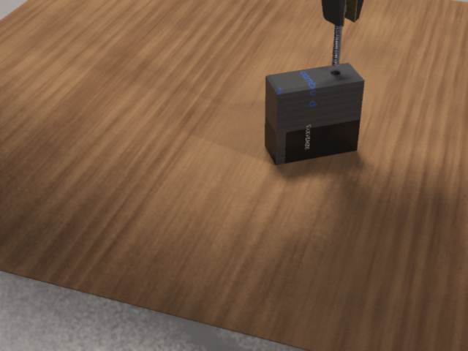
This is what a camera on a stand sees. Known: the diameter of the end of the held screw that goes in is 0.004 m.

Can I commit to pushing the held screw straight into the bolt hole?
Yes. It's lined up and straight, so guide it straight in.

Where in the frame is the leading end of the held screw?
[335, 64]

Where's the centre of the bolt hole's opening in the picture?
[335, 72]

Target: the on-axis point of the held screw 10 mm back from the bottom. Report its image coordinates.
[336, 46]

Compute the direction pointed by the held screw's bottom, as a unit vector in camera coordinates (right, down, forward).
[0.02, 0.80, 0.60]

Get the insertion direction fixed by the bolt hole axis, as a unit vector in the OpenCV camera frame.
[0.02, 0.80, 0.60]

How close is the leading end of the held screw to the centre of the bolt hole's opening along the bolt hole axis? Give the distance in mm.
4.0 mm

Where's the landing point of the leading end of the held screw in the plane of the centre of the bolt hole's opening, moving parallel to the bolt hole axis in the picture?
[334, 72]
